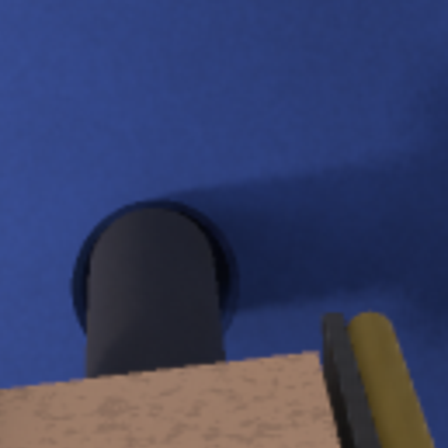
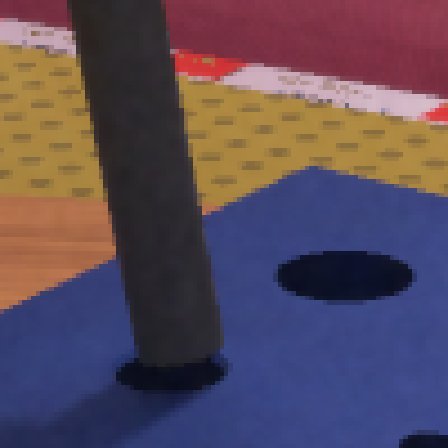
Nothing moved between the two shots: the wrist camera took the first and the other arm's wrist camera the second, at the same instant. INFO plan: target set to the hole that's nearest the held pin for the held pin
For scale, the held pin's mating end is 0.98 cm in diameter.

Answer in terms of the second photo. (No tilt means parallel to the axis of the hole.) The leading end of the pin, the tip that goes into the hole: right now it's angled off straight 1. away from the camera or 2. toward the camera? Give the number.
2
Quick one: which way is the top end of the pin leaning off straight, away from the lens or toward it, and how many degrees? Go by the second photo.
Away from the lens, 3.5°
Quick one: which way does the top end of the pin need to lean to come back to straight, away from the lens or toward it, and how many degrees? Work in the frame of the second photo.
Toward the lens, 3.5°
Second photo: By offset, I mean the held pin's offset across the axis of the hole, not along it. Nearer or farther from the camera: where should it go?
farther
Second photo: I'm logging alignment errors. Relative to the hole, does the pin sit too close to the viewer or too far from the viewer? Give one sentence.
It sits too close to the viewer.
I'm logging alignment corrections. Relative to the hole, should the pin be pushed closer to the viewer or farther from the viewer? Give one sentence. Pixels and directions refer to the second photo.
It should be pushed farther from the viewer.
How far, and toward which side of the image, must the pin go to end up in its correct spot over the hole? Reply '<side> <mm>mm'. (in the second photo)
left 1.4mm
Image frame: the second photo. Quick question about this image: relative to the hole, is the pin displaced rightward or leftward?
It's displaced rightward.
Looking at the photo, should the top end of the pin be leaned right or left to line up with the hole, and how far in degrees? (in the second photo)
Right, 9.8°
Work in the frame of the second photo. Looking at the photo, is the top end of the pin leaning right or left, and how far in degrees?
Left, 9.8°
